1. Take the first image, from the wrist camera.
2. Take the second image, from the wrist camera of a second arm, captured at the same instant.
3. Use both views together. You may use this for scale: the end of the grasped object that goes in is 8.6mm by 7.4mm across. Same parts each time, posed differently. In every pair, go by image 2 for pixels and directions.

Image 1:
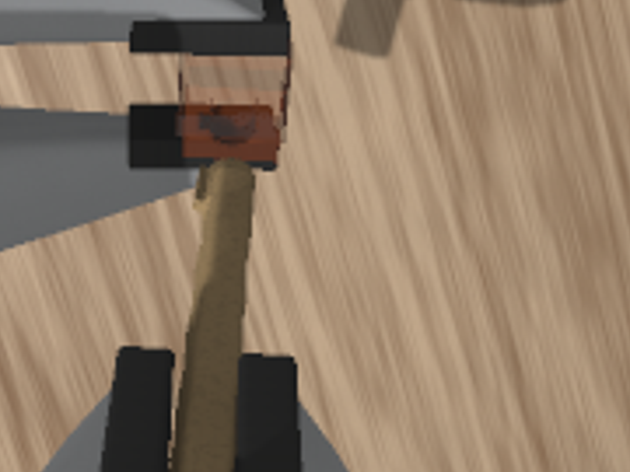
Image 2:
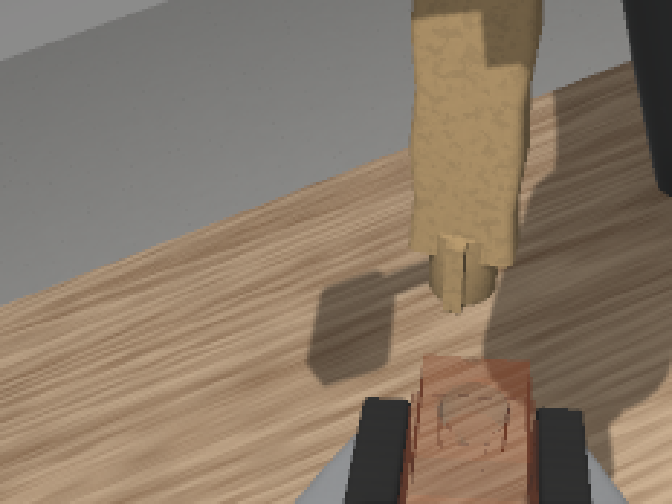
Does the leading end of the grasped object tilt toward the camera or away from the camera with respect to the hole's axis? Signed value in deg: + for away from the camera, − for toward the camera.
2.6
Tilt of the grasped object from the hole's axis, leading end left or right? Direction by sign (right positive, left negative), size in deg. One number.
-0.2
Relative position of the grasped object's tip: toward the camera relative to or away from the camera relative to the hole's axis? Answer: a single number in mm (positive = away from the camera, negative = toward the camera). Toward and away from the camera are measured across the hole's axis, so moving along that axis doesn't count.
-0.2
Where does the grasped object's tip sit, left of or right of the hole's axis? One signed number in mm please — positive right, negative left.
-2.3
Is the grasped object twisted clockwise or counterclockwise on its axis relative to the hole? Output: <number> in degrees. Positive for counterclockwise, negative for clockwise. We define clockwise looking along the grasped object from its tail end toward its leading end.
-10.4
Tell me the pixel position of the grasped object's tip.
(462, 283)
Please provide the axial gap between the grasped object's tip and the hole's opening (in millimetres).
19.4 mm

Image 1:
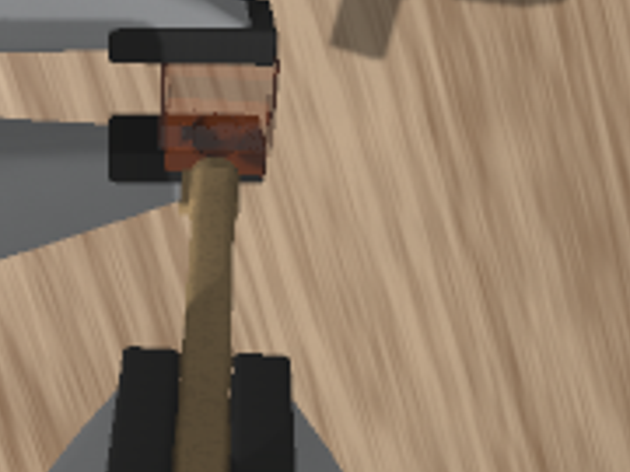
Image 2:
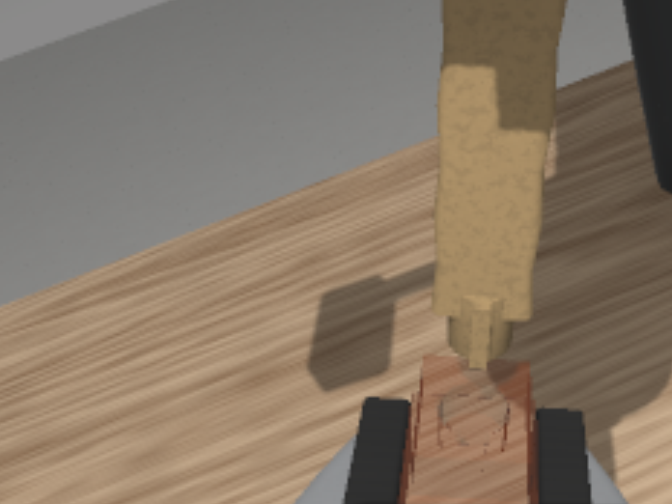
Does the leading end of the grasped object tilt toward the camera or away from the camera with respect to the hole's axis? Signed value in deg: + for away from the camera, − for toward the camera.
0.0
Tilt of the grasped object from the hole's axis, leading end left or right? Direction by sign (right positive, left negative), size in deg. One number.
0.0
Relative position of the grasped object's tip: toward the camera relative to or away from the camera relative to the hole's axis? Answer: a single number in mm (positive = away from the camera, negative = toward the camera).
0.0
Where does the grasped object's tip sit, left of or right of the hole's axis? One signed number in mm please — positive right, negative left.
0.0
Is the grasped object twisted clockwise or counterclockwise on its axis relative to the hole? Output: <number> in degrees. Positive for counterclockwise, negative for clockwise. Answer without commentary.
0.0
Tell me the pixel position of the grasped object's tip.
(479, 339)
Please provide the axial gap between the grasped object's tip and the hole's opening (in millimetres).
11.0 mm

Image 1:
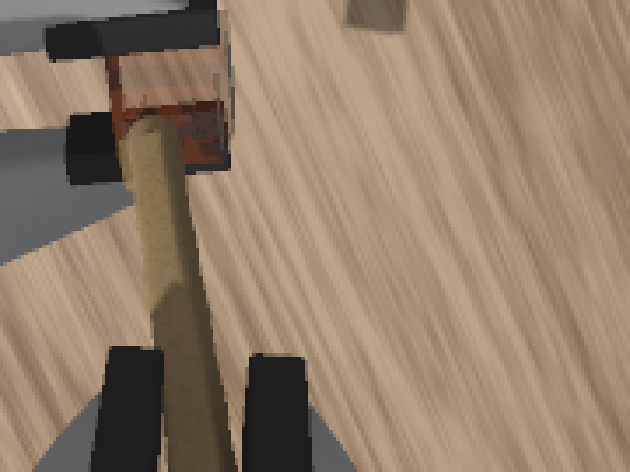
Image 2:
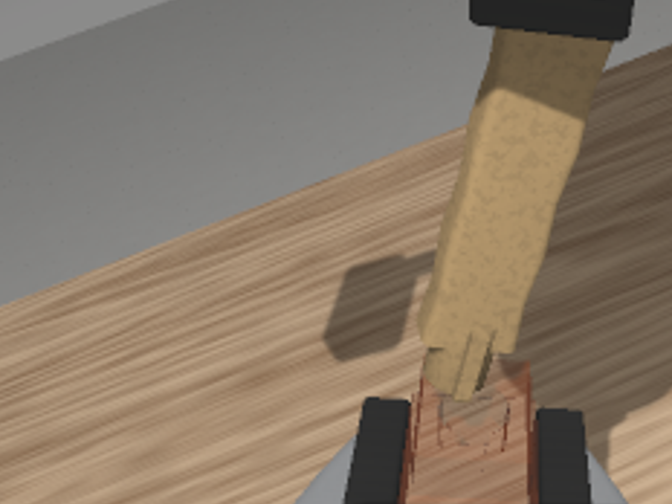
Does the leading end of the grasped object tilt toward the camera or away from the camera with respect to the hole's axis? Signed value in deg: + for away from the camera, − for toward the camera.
-9.1
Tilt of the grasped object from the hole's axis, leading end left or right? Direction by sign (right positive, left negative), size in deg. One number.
-10.8
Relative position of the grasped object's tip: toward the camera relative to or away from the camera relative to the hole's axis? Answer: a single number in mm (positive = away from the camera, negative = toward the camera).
-1.3
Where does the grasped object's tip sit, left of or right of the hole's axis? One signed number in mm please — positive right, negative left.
-2.7
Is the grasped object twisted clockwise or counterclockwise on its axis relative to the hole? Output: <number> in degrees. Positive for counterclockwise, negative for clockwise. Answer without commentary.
12.7
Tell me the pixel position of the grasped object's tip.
(453, 375)
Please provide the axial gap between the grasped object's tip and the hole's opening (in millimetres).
6.3 mm

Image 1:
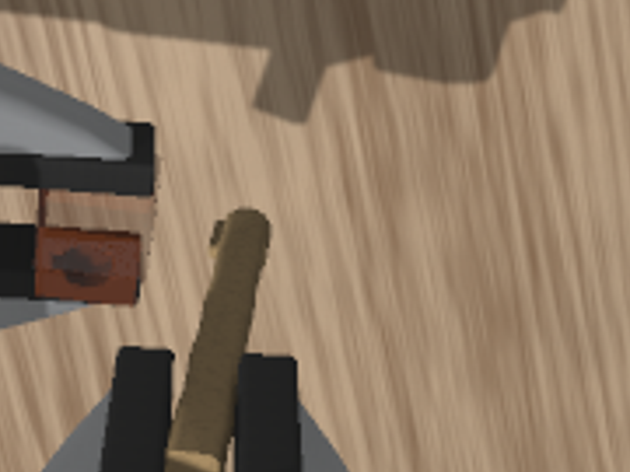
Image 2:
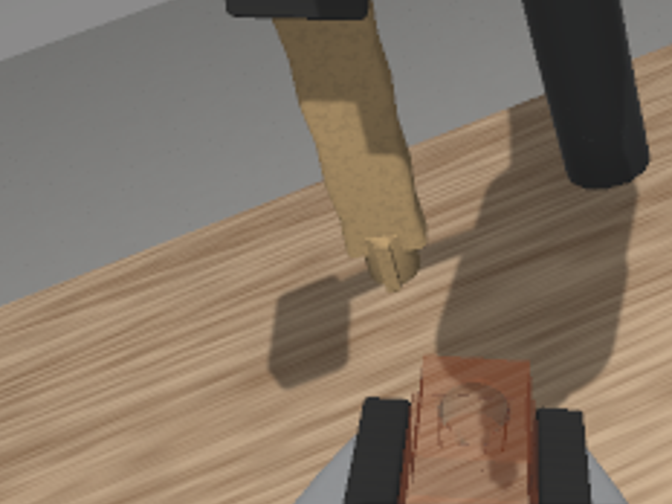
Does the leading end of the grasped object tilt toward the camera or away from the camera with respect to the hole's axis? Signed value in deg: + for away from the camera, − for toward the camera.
6.4
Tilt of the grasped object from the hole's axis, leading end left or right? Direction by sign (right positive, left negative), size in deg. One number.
10.6
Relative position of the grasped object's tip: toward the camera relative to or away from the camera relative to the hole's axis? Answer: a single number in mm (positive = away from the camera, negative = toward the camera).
24.4
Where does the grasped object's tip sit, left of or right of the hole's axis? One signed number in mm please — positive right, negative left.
-10.8
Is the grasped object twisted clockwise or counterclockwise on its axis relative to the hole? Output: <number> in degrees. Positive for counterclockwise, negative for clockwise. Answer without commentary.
4.9
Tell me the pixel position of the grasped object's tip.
(395, 268)
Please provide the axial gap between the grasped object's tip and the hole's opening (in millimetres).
0.9 mm
